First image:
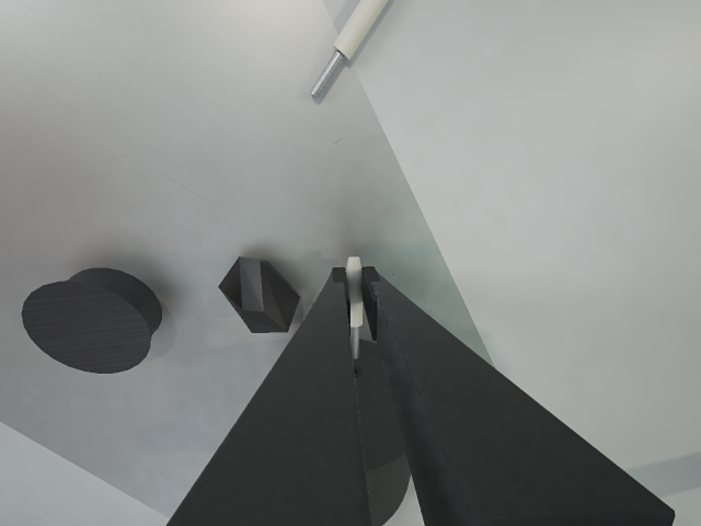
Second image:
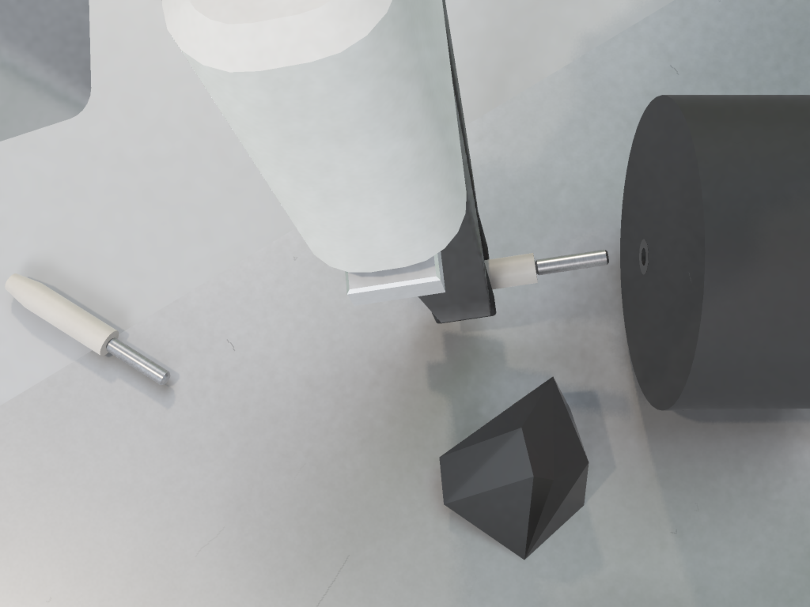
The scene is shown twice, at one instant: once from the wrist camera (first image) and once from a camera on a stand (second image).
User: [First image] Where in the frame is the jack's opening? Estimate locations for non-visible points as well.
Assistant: (353, 371)
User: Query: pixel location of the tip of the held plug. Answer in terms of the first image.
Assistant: (354, 357)
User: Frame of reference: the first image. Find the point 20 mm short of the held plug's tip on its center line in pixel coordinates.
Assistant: (354, 319)
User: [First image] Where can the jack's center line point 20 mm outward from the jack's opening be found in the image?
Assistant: (356, 339)
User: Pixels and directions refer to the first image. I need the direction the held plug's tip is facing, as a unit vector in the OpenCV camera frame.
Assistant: [0.01, 0.97, 0.25]
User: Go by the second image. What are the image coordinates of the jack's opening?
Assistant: (643, 256)
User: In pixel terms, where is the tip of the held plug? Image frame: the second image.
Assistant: (608, 256)
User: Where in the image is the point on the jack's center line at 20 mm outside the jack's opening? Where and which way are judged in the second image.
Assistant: (563, 257)
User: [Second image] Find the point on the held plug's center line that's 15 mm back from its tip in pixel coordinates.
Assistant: (547, 266)
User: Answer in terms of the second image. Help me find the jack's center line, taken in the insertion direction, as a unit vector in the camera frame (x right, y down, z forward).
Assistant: [1.00, -0.01, 0.05]
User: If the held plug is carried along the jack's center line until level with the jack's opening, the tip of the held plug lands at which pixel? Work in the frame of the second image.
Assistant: (644, 256)
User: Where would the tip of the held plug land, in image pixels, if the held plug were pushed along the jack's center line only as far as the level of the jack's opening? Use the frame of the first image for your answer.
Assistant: (353, 371)
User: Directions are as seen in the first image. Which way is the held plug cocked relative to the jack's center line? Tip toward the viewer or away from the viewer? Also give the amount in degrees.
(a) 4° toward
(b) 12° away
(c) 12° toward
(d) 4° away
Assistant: c
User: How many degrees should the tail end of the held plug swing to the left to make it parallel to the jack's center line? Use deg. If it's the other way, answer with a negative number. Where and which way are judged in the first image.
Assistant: -5
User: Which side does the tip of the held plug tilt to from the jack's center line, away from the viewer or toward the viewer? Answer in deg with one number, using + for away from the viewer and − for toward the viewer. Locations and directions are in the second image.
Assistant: -10
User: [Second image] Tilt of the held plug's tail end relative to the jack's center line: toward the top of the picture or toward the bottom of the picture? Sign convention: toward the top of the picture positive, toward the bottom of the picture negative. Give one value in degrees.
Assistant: -8
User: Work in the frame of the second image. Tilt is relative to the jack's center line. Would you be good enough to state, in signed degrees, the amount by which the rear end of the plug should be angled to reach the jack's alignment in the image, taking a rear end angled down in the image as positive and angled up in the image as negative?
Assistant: -8°
